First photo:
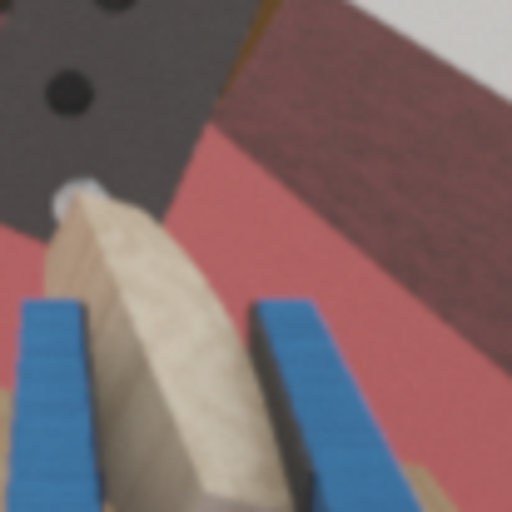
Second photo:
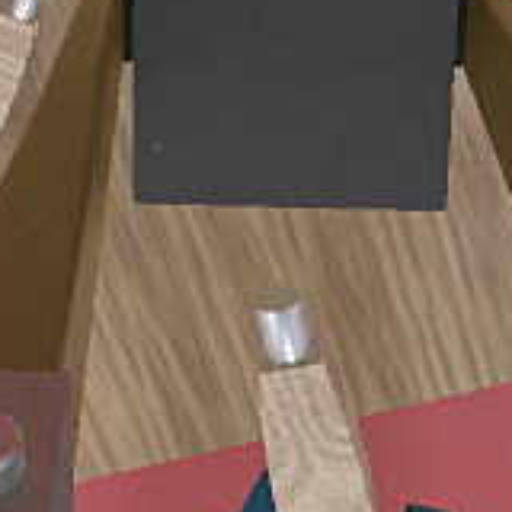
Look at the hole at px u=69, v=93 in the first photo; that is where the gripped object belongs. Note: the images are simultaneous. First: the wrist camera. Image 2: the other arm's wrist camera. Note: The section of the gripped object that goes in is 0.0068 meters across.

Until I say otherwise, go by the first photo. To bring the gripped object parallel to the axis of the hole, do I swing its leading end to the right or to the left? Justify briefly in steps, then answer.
Leading end at (80, 203)
50 mm back along its center line: (190, 460)
If it were straight, that would be at (97, 354)
The difference has a component of 94.7 px to the right
At about 11.1 px/mm, that's 94.7 / 11.1 = 8.5 mm
Its back end leans asin(8.5 / 50) = 10° that way, so its leading end points to the left
So: Right
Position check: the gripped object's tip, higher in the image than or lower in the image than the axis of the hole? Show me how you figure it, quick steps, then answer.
Leading end at (80, 203), hole at (69, 93)
Gap along the axis ≈ 25.8 mm
Pushed straight in, it lands at (75, 156)
Its miss has a component of 62.9 px toward the bottom of the picture
Scale that way ≈ 6.67 px/mm
Offset = 62.9 / 6.67 = 9.4 mm
So: Lower
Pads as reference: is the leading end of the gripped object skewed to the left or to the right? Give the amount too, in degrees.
8° left
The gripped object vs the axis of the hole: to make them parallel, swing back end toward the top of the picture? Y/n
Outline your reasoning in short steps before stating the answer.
Leading end at (80, 203)
50 mm back along its center line: (190, 460)
If it were straight, that would be at (97, 354)
The difference has a component of 113.9 px toward the bottom of the picture
At about 10.9 px/mm, that's 113.9 / 10.9 = 10.4 mm
Its back end leans asin(10.4 / 50) = 12° that way, so its leading end points toward the top of the picture
So: Yes
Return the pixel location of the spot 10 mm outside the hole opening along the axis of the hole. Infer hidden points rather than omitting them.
(70, 106)
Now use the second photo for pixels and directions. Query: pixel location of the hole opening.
(249, 132)
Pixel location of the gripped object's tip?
(277, 298)
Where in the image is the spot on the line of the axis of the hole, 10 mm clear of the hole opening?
(247, 208)
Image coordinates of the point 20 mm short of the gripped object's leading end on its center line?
(307, 421)
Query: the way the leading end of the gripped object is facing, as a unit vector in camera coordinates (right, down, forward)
[-0.23, -0.92, -0.32]
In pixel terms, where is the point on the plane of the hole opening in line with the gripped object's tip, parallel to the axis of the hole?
(283, 114)
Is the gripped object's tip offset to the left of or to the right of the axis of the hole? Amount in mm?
4.3 mm right
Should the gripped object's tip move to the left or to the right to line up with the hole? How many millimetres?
4.3 mm left
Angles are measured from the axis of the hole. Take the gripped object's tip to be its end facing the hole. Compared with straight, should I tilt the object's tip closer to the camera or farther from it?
Farther from the camera.
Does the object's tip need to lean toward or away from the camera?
It needs to lean away from the camera.
